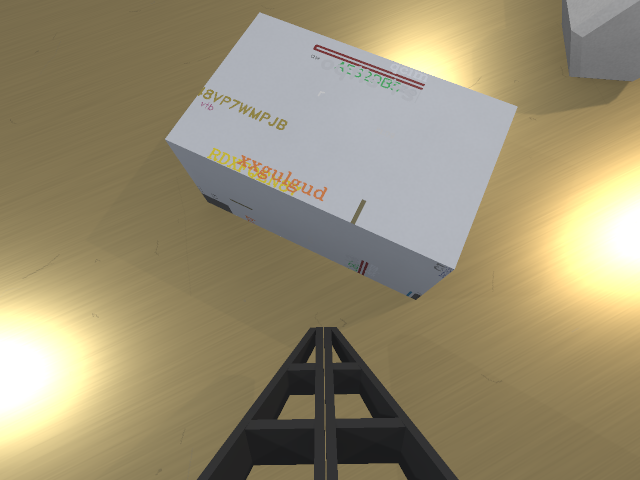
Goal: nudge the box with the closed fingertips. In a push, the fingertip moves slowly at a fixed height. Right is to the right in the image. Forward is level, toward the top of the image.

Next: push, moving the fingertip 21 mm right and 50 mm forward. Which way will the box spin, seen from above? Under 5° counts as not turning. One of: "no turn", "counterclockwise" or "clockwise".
counterclockwise
